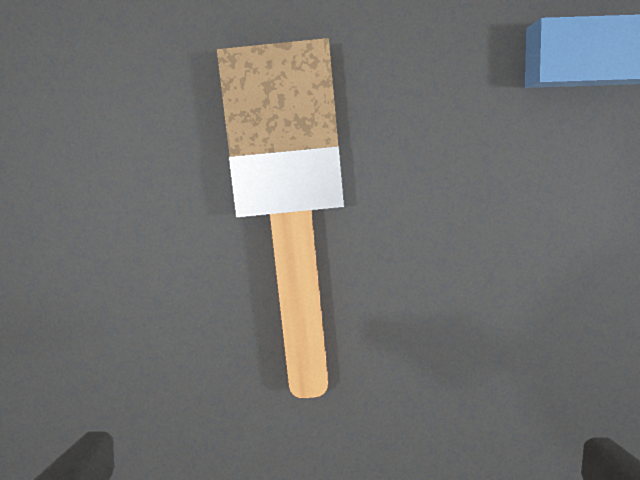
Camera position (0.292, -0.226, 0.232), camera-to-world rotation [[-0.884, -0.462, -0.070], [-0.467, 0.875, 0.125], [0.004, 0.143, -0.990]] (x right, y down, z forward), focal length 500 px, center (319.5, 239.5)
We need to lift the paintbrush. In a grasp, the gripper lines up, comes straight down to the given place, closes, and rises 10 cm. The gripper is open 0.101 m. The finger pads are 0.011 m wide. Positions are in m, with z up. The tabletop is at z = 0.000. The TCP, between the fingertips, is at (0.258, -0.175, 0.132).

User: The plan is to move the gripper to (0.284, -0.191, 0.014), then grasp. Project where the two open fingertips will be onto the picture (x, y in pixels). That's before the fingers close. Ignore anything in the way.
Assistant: (183, 245) and (413, 248)

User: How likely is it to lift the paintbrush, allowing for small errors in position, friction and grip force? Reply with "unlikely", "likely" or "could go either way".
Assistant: unlikely

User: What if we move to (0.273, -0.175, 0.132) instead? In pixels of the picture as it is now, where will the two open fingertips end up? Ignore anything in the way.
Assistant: (47, 421) and (520, 427)

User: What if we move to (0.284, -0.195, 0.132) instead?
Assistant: (40, 317) and (529, 324)

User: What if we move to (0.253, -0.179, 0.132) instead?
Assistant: (142, 444) and (612, 449)
